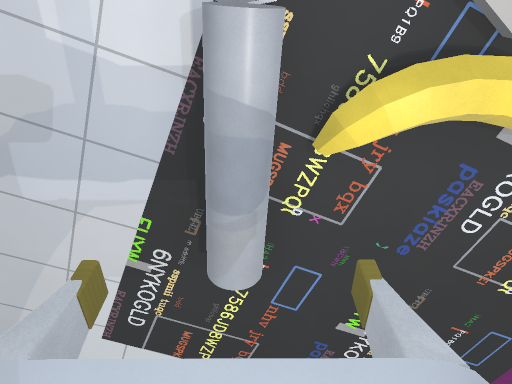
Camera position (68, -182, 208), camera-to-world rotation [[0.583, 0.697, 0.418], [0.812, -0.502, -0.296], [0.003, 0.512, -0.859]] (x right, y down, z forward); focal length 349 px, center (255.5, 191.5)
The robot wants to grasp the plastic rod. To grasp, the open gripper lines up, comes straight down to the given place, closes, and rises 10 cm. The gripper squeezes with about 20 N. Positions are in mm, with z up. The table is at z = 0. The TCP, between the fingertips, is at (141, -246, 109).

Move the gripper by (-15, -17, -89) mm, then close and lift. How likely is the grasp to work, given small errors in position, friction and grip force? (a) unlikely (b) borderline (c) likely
c

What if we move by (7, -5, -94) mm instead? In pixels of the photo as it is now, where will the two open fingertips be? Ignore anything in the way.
(163, 178) and (316, 178)

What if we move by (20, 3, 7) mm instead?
(141, 316) and (388, 315)
